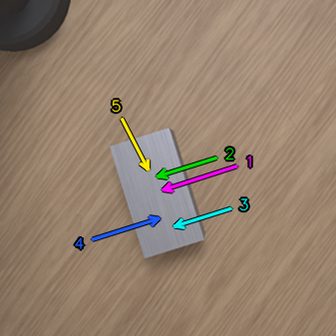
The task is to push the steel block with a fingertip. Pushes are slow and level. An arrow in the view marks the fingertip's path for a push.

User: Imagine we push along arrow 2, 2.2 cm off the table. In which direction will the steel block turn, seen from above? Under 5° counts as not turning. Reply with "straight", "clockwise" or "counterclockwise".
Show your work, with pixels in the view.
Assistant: The push goes from (216, 158) to (158, 176).
In the view, it goes mostly left.
The center of mass is at (159, 191).
The push's line passes above the center of mass.
Pushing left, above the center of mass, turns it counterclockwise.
Answer: counterclockwise
